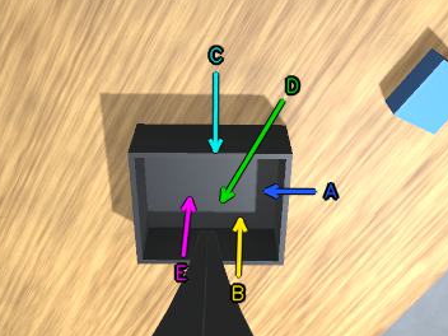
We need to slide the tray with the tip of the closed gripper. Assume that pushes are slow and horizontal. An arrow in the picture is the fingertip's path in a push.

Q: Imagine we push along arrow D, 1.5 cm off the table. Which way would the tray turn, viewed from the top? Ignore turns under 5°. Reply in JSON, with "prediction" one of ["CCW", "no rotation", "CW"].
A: {"prediction": "CW"}
